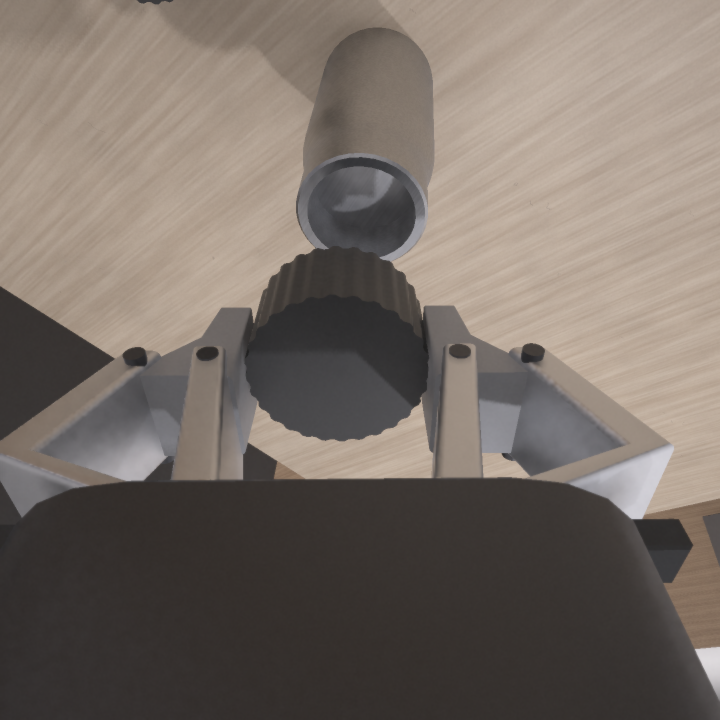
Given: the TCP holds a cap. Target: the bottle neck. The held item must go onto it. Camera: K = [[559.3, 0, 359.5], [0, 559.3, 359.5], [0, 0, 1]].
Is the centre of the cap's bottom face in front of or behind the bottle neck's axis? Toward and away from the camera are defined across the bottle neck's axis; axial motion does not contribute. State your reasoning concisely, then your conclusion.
Leading end at [340, 320], bottle neck at [361, 216]
Gap along the axis ≈ 29.8 mm
Pushed straight on, it lands at [350, 249]
Its miss has a component of 34.4 px away from the viewer
Scale that way ≈ 2.86 px/mm
Offset = 34.4 / 2.86 = 12.0 mm
Answer: Behind
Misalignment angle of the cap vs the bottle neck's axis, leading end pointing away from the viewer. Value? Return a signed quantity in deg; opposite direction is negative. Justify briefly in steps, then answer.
If it were straight, the cap would be seen about 45° from end-on
It's seen about 33° from end-on
Its rear end leans 45 - 33 = 12° toward the viewer, so its leading end points away from the viewer
Answer: 12
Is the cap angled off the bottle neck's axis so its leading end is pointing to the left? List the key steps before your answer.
Leading end at [340, 320]
20 mm back along its center line: [337, 366]
If it were straight, that would be at [331, 379]
The difference has a component of 4.3 px to the right
At about 4.25 px/mm, that's 4.3 / 4.25 = 1.0 mm
Its rear end leans asin(1.0 / 20) = 3° that way, so its leading end points to the left
Answer: Yes
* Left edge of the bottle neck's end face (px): [298, 207]
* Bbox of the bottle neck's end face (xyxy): [298, 157, 425, 265]
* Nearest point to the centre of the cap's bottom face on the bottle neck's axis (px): [352, 287]
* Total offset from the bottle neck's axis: 12.2 mm
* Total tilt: 13 degrees
